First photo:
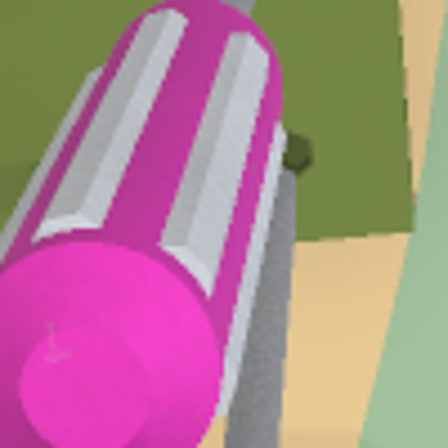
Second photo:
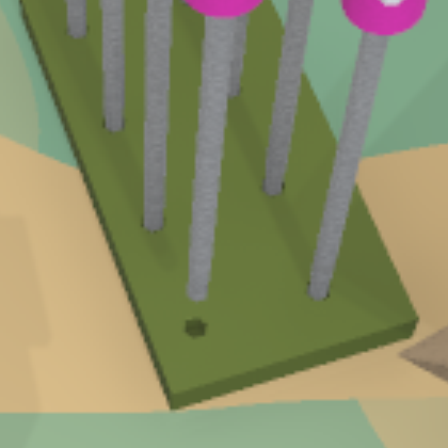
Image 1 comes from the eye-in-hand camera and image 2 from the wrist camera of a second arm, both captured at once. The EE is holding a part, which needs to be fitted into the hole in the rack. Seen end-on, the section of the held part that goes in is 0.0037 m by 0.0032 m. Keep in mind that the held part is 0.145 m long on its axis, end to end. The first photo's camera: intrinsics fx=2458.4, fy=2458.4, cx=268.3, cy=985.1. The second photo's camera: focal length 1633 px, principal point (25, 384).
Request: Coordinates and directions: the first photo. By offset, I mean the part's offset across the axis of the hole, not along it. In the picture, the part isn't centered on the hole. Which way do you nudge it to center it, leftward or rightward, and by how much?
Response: Rightward, 0.7 mm
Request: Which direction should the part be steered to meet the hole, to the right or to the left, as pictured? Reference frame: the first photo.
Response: It should be steered to the right.
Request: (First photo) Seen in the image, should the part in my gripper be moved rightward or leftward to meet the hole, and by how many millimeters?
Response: Rightward, 0.7 mm
